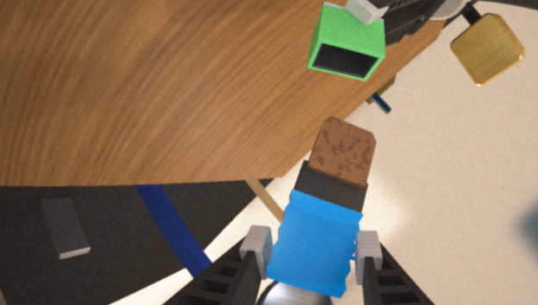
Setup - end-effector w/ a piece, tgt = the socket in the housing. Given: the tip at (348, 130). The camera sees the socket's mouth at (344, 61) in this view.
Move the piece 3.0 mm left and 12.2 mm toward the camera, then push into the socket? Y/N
No. Tilt the piece's tail end 13° right and 9° away from the camera, pivoting on its tip. Twist it 3° clockwise, as seen from its tail end. Then make that move, and push it straight in.

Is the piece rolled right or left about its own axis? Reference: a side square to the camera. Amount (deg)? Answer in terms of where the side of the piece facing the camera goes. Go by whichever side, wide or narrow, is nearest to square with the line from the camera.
Right, 9°

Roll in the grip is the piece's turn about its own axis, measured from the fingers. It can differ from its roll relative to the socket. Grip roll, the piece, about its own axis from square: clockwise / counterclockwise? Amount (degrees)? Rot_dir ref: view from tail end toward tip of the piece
Clockwise, 16°

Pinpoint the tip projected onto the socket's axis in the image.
(341, 117)

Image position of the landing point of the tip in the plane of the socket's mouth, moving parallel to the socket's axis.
(350, 77)

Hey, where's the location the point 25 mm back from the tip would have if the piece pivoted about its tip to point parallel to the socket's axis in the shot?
(346, 186)
